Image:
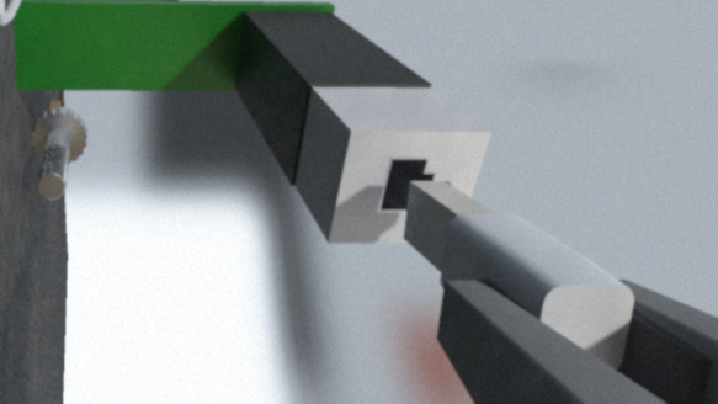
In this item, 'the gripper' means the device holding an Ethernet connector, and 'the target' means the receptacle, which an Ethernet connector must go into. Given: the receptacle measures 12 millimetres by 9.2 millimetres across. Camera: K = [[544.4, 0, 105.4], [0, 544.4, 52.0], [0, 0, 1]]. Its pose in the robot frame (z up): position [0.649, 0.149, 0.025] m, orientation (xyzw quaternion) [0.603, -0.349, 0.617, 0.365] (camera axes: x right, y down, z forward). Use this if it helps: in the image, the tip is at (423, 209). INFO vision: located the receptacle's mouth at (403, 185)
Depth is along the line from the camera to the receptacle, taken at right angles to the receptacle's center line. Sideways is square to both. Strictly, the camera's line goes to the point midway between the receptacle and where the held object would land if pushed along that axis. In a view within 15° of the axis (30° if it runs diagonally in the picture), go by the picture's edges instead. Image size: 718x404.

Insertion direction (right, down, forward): [-0.02, -0.36, 0.93]
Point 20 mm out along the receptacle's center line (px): (467, 256)
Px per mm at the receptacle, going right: 5.2
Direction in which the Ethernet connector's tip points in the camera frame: [-0.03, -0.18, 0.98]
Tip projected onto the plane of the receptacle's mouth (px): (404, 188)
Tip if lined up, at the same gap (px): (422, 206)
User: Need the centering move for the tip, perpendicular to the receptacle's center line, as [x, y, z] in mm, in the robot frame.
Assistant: [0.5, 0.6, -0.4]
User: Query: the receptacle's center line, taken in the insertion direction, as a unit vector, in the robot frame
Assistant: [0.77, -0.64, 0.00]
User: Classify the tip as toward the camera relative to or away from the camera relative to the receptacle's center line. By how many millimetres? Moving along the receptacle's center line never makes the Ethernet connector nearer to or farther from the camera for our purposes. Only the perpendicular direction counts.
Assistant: 1 mm away
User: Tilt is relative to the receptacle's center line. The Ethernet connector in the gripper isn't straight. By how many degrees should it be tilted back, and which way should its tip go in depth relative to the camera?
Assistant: 8°, tip toward the camera
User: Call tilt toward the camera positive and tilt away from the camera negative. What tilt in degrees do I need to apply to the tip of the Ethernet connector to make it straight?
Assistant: +8°
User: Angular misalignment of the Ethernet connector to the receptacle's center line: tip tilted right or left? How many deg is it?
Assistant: 8 degrees left
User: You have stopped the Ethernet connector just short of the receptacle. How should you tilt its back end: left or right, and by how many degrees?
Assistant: Left, 8°
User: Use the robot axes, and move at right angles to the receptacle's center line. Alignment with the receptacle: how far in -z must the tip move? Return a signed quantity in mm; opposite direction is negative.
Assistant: 0
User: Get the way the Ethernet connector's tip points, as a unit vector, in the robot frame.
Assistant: [0.64, -0.77, 0.00]
